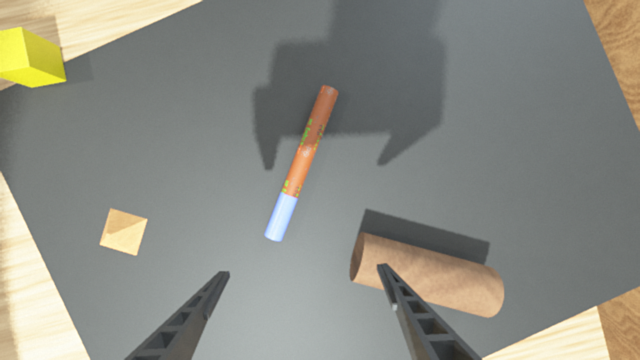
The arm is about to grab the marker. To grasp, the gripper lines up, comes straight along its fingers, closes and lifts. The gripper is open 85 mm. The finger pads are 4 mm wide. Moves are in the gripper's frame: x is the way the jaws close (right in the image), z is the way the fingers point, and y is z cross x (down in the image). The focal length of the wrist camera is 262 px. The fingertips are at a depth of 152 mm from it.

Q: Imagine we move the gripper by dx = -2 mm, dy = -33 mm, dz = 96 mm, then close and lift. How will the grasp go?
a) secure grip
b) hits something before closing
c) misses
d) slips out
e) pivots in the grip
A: a

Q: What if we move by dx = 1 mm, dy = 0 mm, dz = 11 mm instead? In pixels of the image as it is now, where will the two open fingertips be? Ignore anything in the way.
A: [236, 262] and [373, 256]

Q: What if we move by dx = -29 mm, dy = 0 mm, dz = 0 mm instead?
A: [179, 276] and [326, 269]

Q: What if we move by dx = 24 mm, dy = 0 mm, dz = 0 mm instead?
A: [272, 271] and [418, 264]

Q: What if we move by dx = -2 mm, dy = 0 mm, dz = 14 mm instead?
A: [234, 259] and [368, 253]
